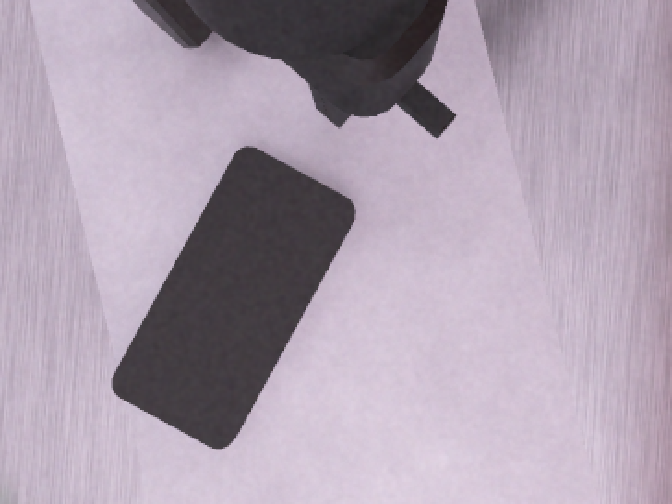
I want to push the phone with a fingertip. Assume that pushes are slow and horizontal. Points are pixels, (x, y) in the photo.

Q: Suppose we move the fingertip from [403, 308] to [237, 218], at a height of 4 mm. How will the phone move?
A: It slides, and turns counterclockwise by about 35° (seen from above).
